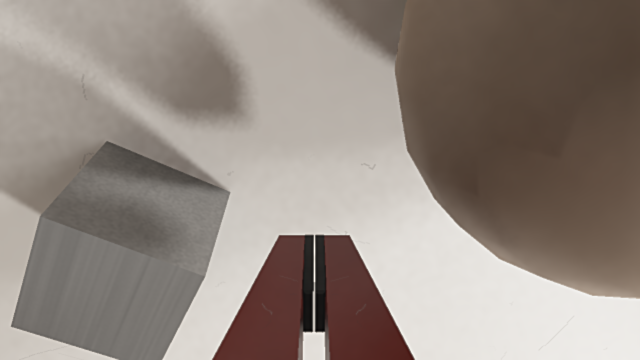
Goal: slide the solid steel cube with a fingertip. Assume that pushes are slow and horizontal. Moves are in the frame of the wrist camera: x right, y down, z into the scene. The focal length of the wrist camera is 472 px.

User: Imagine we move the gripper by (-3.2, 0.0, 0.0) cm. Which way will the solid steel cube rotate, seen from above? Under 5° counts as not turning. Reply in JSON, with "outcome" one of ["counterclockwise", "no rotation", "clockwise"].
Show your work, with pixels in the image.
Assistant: The push goes from (314, 253) to (163, 252).
In the image, it goes mostly left.
The center of mass is at (131, 253). Projected to the push's height, it's at (117, 279).
The push's line passes above the center of mass.
Pushing left, above the center of mass, turns it counterclockwise.
Answer: {"outcome": "counterclockwise"}
